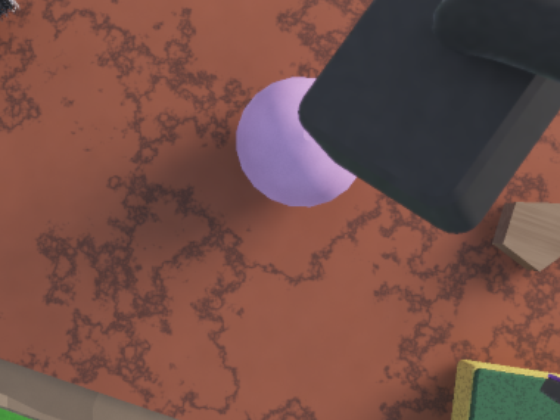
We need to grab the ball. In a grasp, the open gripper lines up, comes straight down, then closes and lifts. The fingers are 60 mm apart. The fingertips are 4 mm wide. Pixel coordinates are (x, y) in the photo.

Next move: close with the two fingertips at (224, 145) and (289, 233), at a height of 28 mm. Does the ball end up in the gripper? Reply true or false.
false
